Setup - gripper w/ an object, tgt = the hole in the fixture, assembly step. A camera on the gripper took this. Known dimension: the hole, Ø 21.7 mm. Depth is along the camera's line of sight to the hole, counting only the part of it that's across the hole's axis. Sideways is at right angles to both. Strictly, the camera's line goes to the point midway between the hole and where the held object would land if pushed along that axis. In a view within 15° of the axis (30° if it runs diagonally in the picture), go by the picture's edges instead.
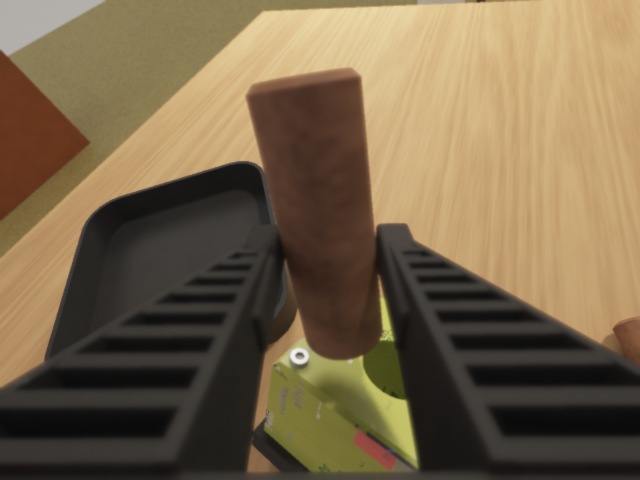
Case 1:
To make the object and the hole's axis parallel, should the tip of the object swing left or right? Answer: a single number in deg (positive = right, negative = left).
-17
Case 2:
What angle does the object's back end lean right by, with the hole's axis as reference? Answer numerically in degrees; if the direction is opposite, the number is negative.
-17
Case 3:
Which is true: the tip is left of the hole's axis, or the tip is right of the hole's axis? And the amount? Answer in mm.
Left, 17.1 mm
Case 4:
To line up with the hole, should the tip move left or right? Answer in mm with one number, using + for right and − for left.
17.1
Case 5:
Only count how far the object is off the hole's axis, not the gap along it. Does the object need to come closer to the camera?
No.
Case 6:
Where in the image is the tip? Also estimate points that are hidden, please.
(344, 332)
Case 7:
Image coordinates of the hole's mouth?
(396, 367)
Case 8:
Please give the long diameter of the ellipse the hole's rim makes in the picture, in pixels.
75 px
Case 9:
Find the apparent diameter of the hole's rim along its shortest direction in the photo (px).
51 px
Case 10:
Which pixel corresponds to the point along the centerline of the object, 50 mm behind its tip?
(313, 148)
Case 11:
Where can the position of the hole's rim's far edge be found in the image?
(401, 343)
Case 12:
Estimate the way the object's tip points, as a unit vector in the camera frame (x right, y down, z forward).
[0.15, 0.88, 0.45]
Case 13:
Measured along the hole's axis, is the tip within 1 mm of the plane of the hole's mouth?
No
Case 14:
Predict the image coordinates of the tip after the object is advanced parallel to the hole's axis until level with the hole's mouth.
(334, 368)
